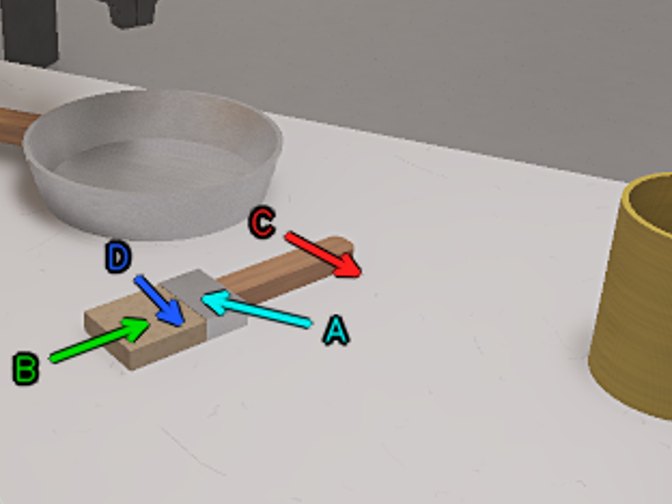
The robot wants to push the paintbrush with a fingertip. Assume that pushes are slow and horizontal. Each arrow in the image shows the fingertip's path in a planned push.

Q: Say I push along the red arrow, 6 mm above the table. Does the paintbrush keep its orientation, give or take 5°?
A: No
